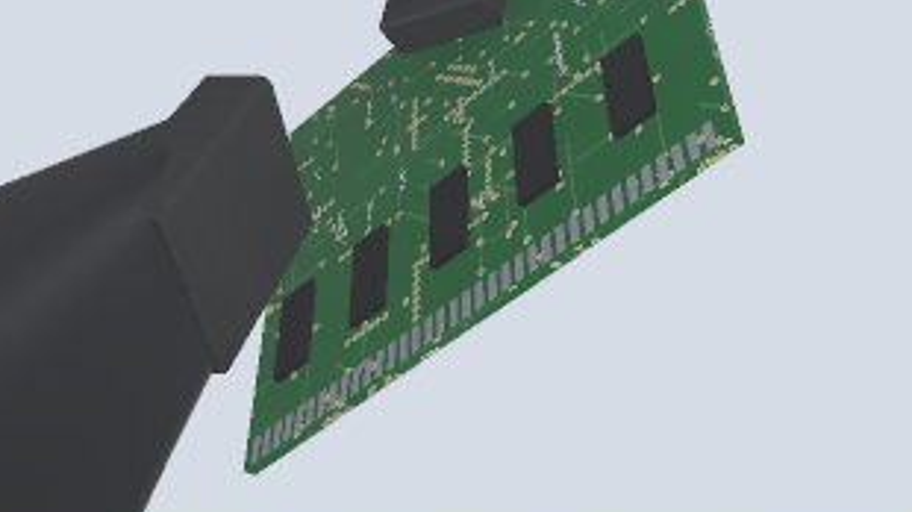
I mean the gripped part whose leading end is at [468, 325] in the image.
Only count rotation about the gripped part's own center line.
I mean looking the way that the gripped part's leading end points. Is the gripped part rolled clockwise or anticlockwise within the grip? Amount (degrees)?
Clockwise, 16 degrees
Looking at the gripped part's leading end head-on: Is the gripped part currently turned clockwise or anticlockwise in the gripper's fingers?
Anticlockwise
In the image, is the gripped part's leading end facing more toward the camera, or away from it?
Toward
